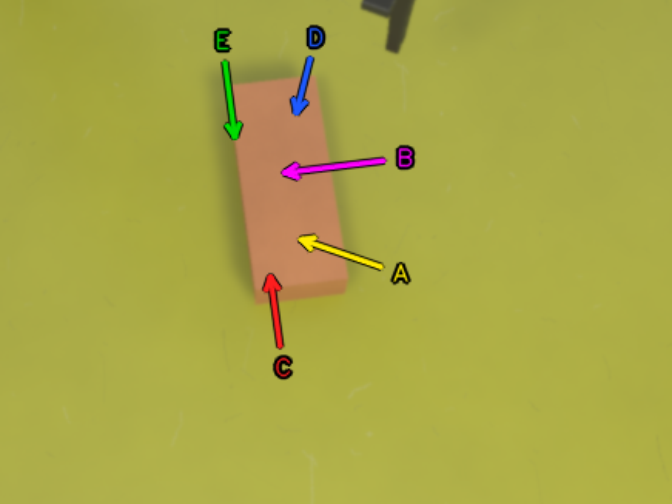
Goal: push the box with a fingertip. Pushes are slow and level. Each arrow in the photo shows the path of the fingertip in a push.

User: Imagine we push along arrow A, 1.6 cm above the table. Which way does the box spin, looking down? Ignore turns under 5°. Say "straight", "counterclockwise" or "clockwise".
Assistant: clockwise
